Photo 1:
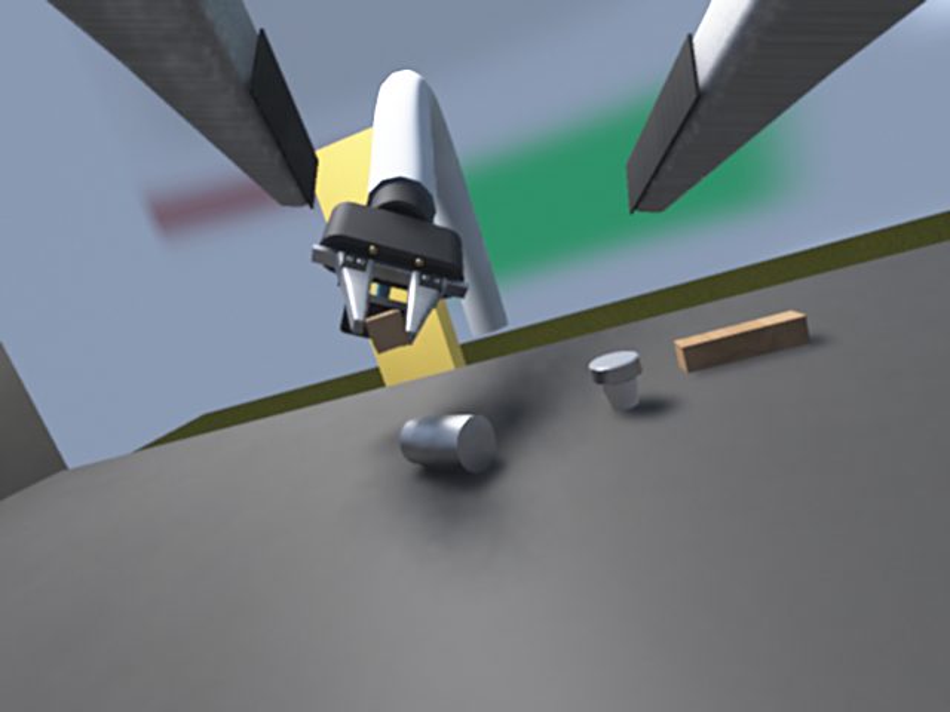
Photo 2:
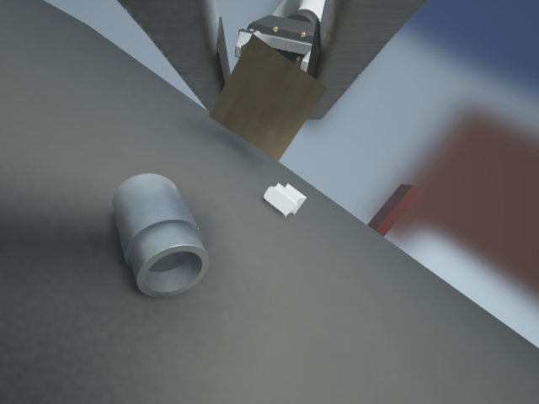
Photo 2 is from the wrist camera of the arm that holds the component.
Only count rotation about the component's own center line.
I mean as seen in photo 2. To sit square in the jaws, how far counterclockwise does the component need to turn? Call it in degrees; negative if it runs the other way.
+32
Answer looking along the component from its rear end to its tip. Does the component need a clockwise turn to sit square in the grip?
no
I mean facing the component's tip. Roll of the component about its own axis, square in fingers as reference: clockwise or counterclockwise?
counterclockwise
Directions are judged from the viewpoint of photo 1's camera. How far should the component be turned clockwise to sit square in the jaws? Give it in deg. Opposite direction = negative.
+32
